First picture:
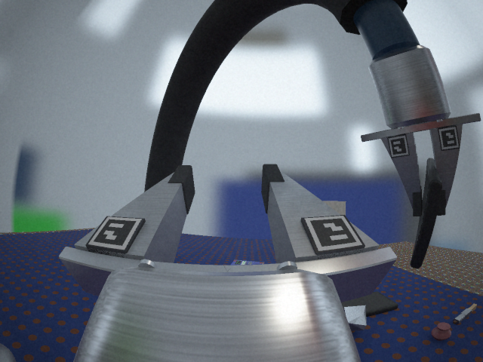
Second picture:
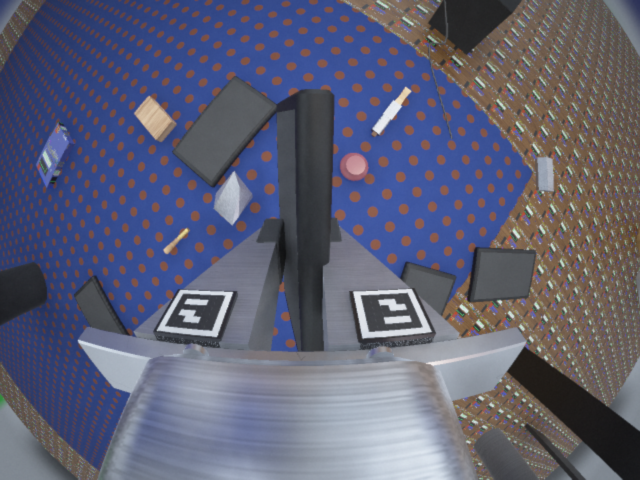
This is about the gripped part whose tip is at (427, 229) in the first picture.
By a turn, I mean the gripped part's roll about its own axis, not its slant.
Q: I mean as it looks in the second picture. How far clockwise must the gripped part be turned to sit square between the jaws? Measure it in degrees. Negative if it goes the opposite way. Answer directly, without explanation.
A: 12.2

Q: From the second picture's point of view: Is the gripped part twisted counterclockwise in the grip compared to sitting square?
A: yes

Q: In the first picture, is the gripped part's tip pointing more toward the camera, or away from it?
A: toward

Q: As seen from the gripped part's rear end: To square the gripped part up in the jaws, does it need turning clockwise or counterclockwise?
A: clockwise

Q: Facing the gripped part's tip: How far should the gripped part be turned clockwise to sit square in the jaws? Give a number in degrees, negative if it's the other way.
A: -12.2
